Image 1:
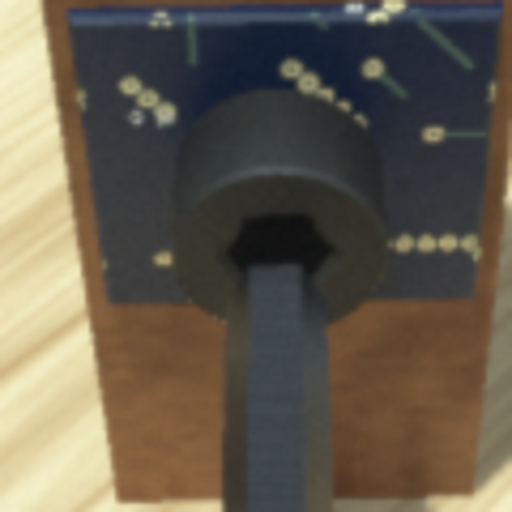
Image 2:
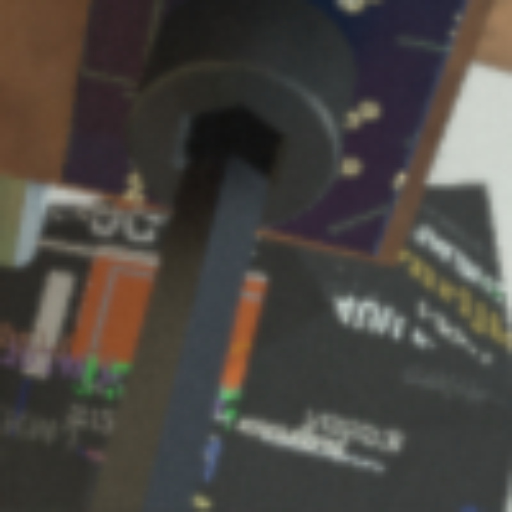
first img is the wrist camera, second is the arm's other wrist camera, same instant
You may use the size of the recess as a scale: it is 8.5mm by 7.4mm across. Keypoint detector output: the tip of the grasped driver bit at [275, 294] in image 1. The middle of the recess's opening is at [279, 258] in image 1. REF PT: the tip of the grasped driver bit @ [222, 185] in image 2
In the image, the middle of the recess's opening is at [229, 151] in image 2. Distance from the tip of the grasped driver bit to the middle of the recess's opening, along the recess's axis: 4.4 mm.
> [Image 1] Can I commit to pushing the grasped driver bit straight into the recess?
Yes. It's lined up and straight, so push it straight in.
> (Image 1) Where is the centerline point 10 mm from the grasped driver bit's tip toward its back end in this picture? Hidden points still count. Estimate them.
[276, 387]
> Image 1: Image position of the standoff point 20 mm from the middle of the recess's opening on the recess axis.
[280, 445]
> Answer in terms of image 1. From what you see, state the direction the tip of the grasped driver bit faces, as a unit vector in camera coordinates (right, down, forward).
[-0.01, -0.76, 0.65]
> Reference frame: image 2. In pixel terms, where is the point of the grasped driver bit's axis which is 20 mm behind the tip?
[177, 367]
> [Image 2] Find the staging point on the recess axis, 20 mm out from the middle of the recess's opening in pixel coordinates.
[185, 326]
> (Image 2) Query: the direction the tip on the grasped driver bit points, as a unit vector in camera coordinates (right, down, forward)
[0.27, -0.76, 0.59]
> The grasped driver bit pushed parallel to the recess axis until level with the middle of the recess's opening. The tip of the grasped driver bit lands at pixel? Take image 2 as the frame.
[232, 149]
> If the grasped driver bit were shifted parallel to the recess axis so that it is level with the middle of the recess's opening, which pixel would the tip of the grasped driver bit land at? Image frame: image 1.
[275, 256]
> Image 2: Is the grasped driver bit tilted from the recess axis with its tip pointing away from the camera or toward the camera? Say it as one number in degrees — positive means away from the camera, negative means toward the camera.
0
